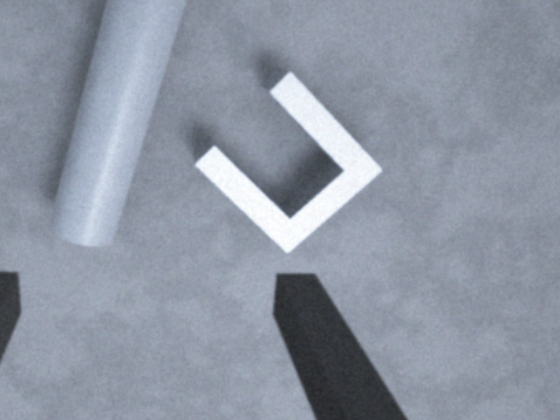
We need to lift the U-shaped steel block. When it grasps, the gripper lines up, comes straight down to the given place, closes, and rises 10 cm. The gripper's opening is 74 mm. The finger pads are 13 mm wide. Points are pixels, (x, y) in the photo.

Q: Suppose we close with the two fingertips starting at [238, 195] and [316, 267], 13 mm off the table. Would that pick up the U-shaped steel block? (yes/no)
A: no
